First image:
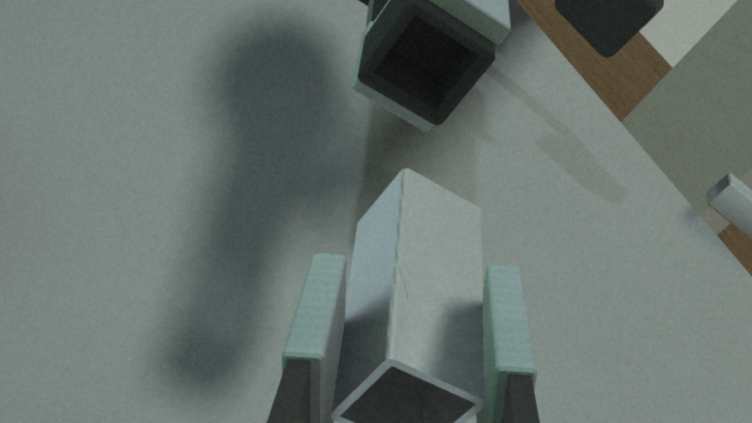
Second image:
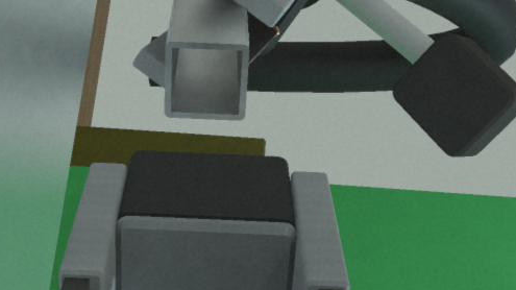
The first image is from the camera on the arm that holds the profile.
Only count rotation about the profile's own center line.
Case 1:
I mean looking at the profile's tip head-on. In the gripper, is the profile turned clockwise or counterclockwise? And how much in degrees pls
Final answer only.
counterclockwise, 31°
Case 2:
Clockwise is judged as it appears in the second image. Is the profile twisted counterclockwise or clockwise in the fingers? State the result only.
counterclockwise
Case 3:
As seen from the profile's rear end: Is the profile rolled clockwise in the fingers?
yes
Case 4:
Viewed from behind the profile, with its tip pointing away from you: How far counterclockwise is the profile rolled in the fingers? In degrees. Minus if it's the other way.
-31
